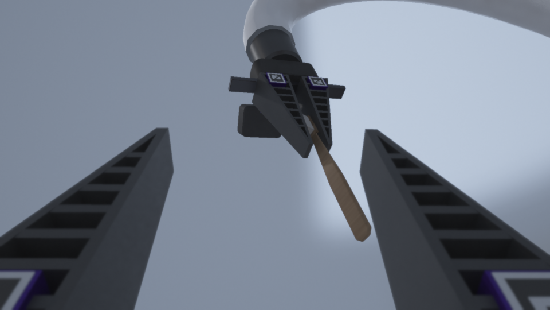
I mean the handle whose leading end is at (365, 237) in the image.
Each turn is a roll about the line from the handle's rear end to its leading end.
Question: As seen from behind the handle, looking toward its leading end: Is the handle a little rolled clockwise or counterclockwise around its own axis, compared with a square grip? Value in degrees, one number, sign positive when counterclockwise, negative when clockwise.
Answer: 21
